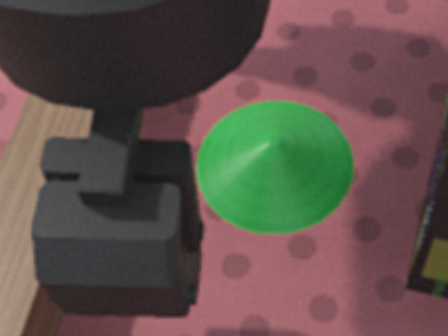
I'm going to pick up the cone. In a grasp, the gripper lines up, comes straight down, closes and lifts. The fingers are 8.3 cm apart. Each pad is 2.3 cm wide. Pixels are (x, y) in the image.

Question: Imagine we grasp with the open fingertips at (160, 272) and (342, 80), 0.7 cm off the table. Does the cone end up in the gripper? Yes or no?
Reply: No
